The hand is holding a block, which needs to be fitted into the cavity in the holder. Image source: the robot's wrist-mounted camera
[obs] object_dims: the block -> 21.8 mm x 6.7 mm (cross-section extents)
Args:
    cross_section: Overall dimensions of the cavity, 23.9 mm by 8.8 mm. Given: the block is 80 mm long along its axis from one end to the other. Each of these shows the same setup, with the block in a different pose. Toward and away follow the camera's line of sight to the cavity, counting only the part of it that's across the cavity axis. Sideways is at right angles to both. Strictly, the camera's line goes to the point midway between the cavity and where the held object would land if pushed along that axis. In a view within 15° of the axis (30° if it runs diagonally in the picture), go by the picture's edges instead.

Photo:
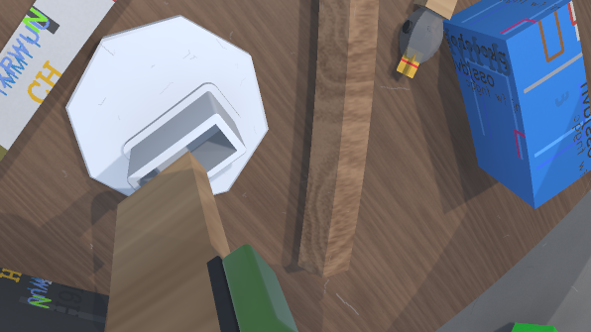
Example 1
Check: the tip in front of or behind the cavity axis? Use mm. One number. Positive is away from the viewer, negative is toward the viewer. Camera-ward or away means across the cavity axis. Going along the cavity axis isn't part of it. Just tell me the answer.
+4.1
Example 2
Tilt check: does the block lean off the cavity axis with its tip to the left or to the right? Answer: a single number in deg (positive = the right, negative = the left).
-2
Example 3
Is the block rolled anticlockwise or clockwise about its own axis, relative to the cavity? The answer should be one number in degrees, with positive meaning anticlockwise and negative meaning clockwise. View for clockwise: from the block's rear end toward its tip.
+1
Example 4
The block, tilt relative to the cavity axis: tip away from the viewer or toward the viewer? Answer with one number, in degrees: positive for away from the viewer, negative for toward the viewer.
+1

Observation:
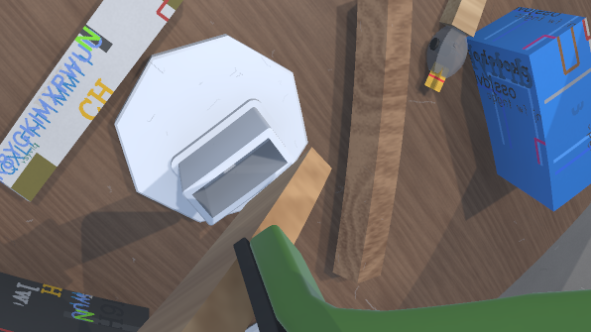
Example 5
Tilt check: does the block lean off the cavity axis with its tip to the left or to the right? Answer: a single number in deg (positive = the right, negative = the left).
+26
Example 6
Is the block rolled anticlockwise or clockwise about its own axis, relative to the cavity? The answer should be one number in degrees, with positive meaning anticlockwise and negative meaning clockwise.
+11

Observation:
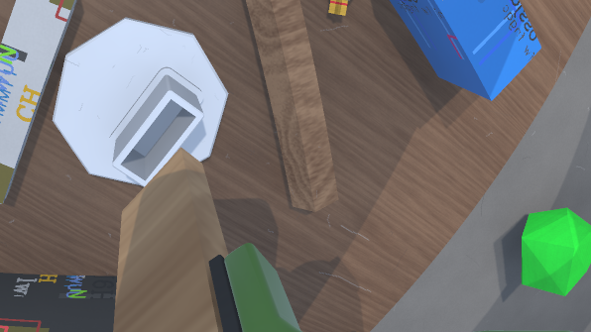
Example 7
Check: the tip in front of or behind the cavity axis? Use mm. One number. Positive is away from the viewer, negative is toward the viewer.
+3.2
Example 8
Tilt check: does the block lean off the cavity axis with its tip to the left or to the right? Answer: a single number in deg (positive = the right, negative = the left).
0
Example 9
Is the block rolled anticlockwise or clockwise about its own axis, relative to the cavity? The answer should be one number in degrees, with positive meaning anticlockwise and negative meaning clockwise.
-4
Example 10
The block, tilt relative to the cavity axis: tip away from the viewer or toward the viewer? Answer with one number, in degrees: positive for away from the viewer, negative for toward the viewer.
0
